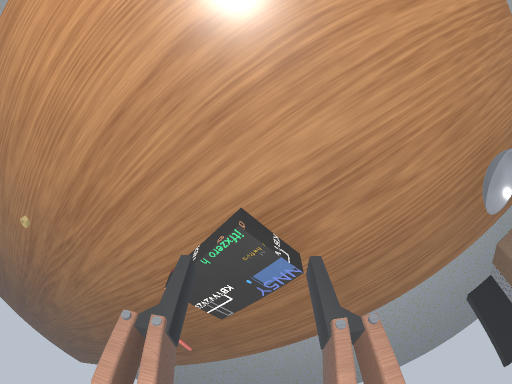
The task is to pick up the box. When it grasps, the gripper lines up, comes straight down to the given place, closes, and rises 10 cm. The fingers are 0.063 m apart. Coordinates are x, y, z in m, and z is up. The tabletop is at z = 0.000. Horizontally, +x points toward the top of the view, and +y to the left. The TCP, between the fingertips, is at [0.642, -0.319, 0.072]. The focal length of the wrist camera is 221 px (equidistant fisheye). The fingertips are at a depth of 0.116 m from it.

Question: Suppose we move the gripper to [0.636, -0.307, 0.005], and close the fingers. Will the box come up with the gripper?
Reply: No

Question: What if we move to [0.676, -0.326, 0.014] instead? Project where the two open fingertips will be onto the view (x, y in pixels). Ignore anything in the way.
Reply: [217, 167] and [307, 168]

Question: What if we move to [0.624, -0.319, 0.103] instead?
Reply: [189, 327] and [310, 329]
